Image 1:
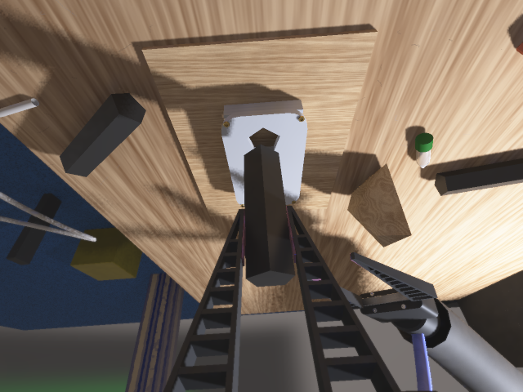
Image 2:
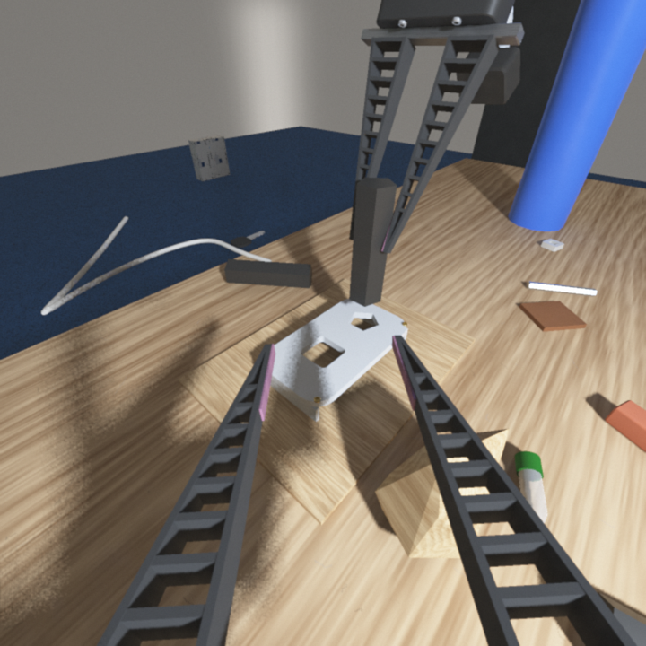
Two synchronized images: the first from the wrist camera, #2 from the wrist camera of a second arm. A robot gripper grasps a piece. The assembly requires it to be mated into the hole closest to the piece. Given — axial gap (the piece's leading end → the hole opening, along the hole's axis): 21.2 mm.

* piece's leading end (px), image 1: [261, 158]
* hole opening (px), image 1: [263, 141]
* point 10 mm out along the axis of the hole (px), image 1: [264, 150]
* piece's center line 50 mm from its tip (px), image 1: [265, 214]
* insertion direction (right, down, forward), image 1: [-0.05, -0.80, 0.59]
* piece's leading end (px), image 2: [364, 297]
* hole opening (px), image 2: [363, 320]
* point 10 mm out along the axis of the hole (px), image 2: [364, 311]
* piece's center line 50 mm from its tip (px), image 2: [370, 240]
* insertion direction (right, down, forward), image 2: [-0.01, 0.78, 0.63]
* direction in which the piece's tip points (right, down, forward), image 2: [-0.02, 0.78, 0.63]
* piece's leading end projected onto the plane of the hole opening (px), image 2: [362, 317]
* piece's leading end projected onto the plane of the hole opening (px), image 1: [260, 138]
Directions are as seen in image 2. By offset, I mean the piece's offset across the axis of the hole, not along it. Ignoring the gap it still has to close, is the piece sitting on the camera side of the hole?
No
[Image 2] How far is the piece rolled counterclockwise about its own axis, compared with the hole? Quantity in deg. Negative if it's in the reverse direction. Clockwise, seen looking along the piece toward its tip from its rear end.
0.0
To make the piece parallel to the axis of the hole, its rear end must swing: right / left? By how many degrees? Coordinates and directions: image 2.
left, 0.3°
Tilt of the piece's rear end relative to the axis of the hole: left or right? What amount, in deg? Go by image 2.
right, 0.3°
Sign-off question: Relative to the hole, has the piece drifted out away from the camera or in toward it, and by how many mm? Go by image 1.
In toward the camera, 3 mm
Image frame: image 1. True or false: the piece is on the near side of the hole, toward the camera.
True
